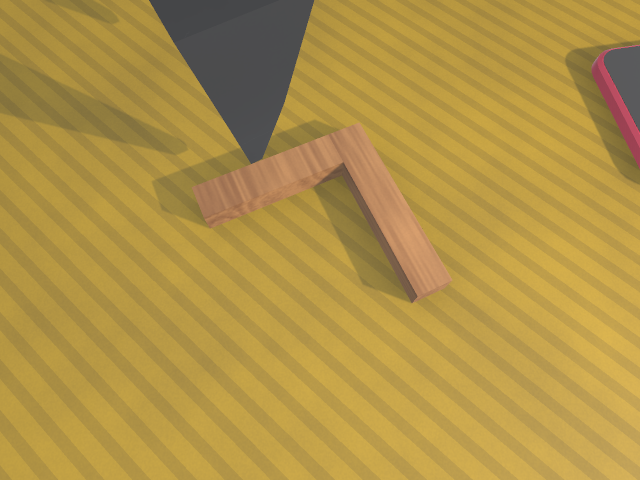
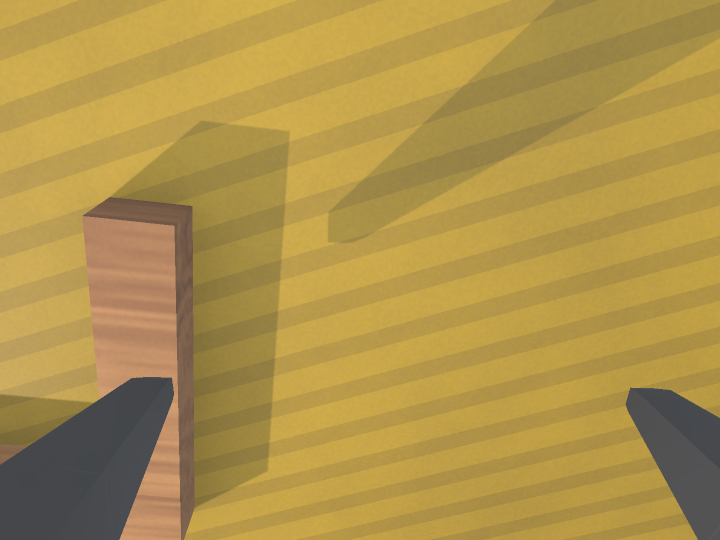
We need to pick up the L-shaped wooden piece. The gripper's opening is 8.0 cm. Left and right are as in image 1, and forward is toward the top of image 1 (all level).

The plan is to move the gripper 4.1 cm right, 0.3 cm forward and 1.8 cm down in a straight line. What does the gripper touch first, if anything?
The L-shaped wooden piece
